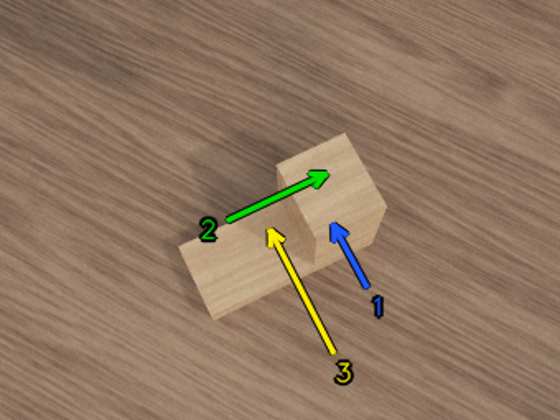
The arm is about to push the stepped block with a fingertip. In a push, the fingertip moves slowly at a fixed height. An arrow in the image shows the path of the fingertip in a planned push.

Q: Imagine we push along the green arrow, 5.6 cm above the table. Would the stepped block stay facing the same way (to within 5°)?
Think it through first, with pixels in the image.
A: The push goes from (228, 220) to (325, 174).
In the image, it goes mostly right.
The center of mass is at (304, 222). Projected to the push's height, it's at (305, 201).
The push's line passes above the center of mass.
Pushing right, above the center of mass, turns it clockwise.
Answer: No.
